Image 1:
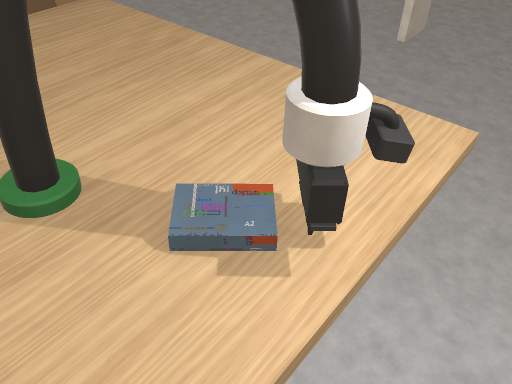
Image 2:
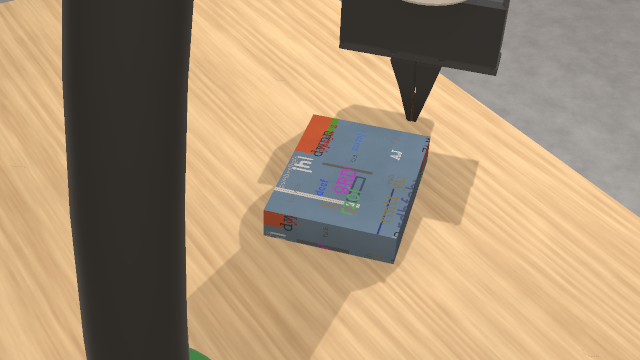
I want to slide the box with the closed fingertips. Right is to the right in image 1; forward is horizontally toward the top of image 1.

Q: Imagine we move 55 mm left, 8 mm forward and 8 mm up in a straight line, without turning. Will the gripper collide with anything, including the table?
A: Yes
